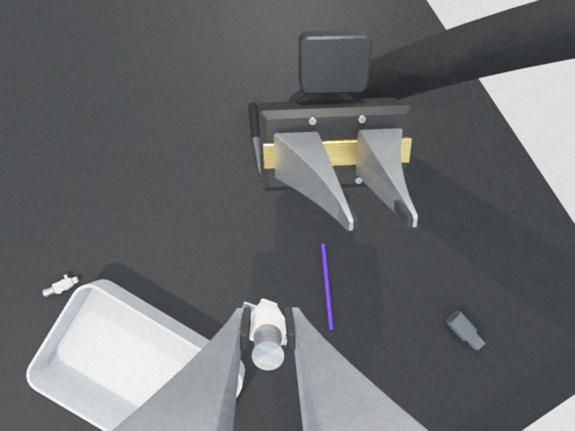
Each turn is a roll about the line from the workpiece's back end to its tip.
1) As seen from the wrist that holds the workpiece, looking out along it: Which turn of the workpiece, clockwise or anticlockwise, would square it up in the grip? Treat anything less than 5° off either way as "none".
Anticlockwise
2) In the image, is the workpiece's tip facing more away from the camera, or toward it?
Away
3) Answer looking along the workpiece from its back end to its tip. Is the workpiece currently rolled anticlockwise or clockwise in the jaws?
Clockwise
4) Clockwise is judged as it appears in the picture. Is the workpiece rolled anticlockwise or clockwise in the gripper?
Clockwise
